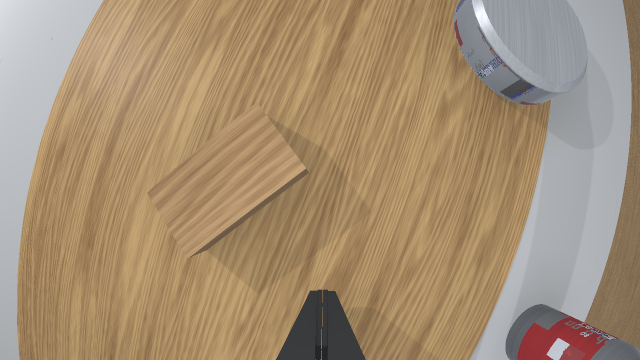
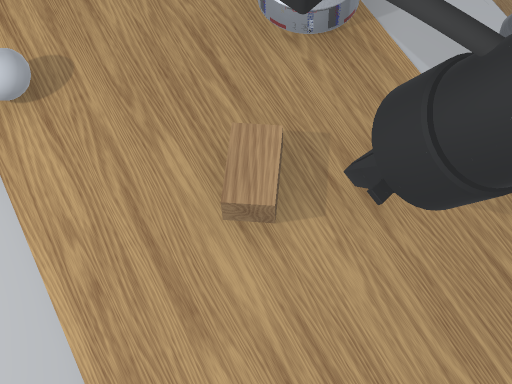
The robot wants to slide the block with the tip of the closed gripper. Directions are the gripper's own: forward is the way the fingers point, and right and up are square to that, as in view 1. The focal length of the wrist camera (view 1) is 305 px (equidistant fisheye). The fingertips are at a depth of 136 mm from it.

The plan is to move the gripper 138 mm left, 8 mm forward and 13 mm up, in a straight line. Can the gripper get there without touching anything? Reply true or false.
true

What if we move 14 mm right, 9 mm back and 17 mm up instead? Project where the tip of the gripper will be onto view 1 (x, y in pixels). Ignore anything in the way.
(357, 287)
